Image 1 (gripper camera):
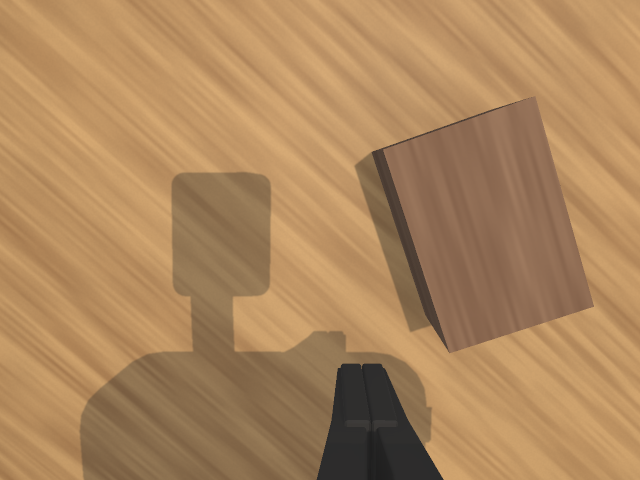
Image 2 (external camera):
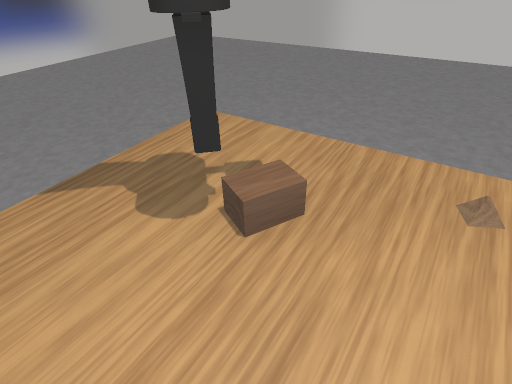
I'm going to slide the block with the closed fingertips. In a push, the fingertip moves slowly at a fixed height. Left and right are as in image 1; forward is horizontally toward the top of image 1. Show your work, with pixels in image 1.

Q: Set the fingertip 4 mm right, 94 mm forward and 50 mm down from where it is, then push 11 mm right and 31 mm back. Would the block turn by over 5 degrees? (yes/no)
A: Center of mass: (472, 221)
Path: (365, 97) to (394, 185)
Looking along the push, its line passes 20 mm right of the center of mass.
Pushing on the right turns it counterclockwise.
Answer: yes
